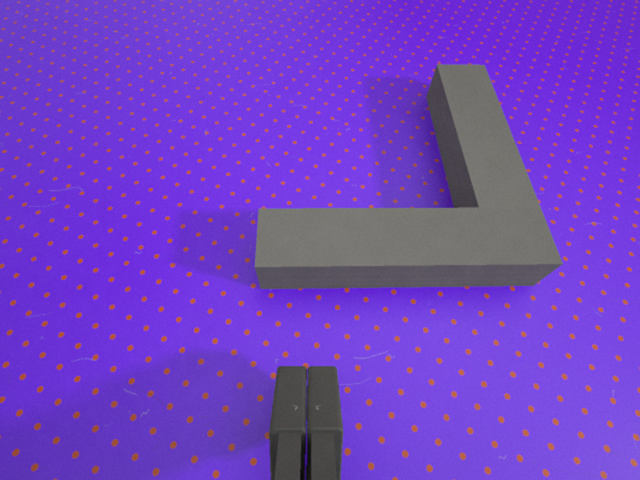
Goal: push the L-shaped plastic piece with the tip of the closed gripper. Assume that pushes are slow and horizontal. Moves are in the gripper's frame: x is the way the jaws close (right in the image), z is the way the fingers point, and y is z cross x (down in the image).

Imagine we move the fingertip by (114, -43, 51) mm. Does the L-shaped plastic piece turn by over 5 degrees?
Yes

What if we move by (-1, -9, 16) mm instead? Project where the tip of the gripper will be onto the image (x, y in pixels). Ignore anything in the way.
(305, 345)

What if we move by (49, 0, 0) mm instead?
(445, 393)

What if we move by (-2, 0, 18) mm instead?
(301, 360)

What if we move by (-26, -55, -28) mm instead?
(194, 290)

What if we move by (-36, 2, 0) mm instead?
(204, 397)
